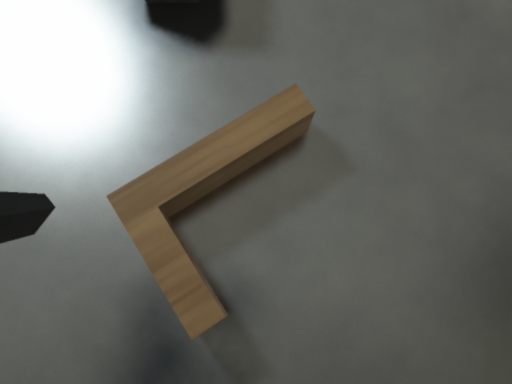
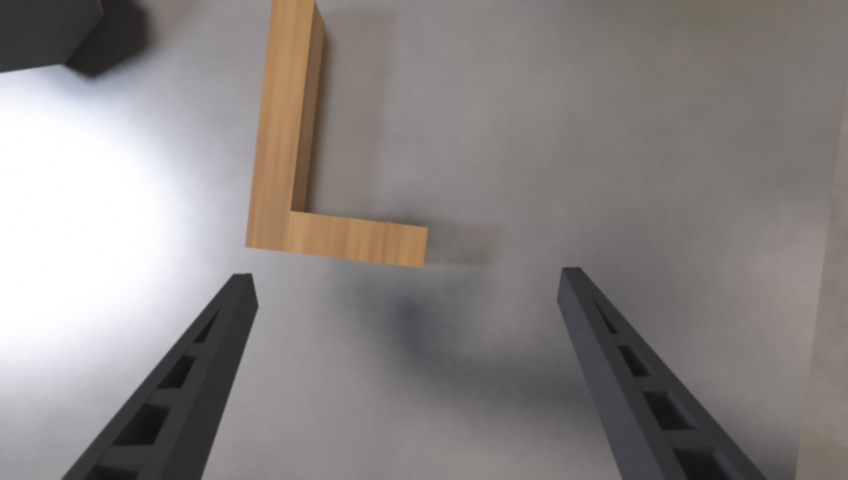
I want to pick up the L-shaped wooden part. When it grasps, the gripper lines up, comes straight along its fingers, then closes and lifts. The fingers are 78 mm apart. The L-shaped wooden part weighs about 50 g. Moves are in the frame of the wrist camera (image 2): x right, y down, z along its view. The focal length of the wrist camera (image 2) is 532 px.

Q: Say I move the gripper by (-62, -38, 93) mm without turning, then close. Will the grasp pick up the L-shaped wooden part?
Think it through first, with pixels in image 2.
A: Open fingertips: (179, 181) and (362, 179)
Their height above the table: 24 mm
Way in: clear.
The fingers overlap it by 9 mm from their tips.
Width at the pads: 18 mm
Once gripped, the pads press on it head-on.
Weight: about 50 g
Center of mass: (313, 168)
The pads can hold that.
Answer: Yes.

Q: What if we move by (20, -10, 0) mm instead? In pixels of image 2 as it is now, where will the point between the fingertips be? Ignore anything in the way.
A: (485, 248)

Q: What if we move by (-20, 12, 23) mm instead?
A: (345, 319)

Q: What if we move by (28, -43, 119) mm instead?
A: (474, 176)

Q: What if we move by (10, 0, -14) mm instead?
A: (451, 292)

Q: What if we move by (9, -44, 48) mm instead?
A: (438, 148)

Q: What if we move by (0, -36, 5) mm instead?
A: (409, 149)

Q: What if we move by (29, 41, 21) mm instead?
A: (509, 417)
